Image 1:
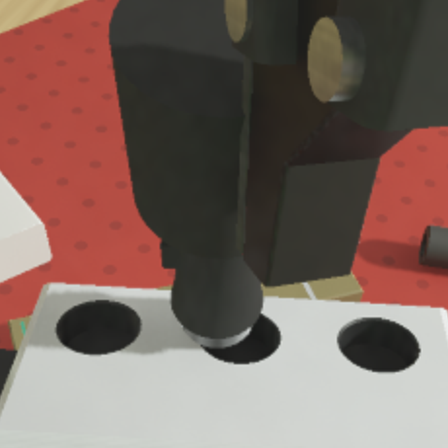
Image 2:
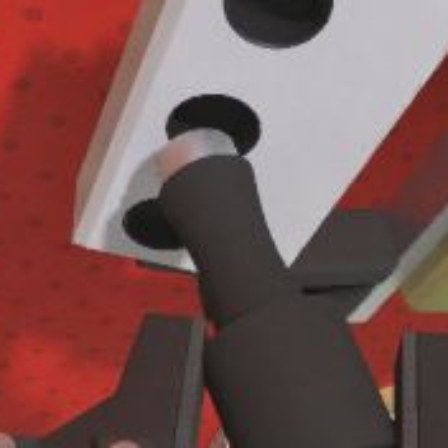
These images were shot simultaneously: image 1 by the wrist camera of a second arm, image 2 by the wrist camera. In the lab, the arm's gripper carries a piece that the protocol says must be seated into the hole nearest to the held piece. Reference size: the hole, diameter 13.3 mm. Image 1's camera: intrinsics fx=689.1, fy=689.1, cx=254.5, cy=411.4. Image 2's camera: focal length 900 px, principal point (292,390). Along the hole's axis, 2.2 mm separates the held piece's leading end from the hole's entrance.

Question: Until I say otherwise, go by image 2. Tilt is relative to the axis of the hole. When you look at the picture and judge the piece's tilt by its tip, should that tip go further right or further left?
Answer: The tip should go further right.
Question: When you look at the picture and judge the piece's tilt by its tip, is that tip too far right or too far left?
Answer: The tip is too far left.
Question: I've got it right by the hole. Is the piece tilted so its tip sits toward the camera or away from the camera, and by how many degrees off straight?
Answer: Tip toward the camera, 6°
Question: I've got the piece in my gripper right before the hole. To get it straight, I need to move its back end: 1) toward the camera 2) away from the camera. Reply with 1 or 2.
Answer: 1
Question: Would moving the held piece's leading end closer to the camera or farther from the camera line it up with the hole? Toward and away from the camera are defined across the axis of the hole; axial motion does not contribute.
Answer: closer
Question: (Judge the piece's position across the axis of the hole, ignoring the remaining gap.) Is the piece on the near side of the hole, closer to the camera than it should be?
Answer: No
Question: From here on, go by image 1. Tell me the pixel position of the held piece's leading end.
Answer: (216,316)
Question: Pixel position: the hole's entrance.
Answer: (239,335)
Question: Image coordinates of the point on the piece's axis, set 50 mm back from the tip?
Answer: (220,67)
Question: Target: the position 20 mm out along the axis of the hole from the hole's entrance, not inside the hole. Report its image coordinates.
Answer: (244,233)
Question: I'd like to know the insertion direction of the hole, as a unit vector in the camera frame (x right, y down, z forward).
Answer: [-0.06, 0.67, 0.74]
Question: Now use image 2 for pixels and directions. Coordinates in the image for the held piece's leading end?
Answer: (193,155)
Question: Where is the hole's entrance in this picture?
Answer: (213,130)
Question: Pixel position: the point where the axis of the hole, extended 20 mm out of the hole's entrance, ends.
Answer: (215,237)
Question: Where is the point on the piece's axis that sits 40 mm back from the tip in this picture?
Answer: (290,387)
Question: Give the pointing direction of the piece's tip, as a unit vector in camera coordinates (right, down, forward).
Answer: [-0.37, -0.87, 0.32]
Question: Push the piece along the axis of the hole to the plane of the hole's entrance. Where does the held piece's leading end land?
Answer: (193,144)
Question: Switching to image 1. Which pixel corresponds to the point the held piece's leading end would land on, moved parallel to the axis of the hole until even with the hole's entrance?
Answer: (216,326)
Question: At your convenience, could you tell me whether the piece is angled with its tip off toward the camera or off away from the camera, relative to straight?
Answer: Away
